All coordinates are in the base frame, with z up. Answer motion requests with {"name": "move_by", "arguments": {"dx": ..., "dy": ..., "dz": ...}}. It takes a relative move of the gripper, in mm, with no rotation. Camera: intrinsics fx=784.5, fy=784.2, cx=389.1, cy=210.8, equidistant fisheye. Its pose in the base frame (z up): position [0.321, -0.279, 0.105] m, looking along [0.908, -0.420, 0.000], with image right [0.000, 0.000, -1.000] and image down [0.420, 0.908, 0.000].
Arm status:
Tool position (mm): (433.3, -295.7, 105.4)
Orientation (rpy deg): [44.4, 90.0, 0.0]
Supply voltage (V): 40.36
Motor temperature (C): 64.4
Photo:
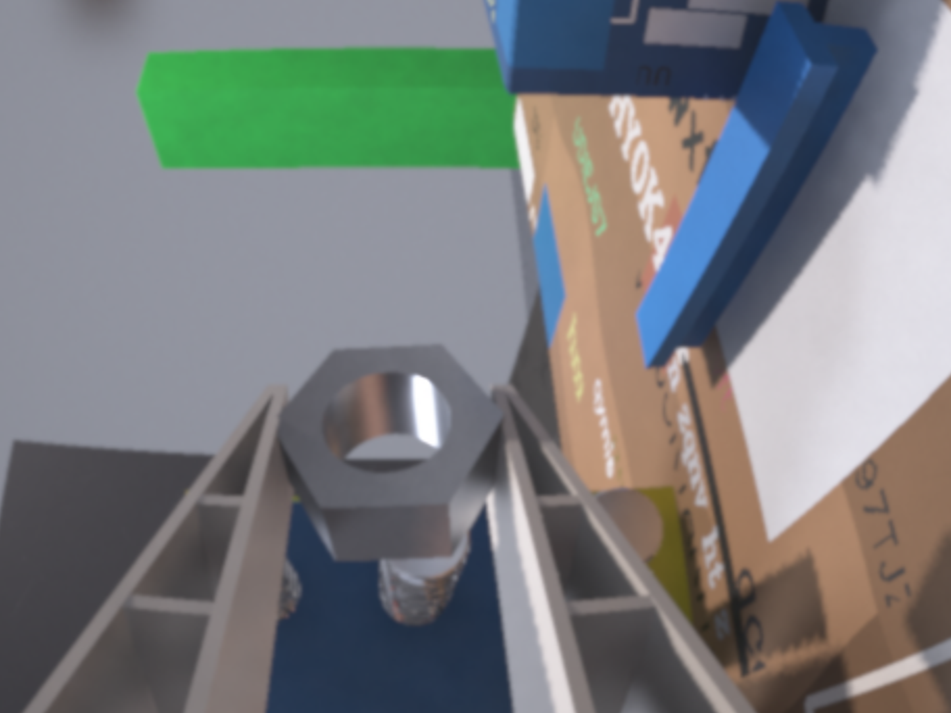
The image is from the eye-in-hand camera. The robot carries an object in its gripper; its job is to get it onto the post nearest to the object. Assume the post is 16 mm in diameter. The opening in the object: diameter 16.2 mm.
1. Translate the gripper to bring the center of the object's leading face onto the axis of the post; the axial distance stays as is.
{"name": "move_by", "arguments": {"dx": -0.2, "dy": 0.7, "dz": -5.3}}
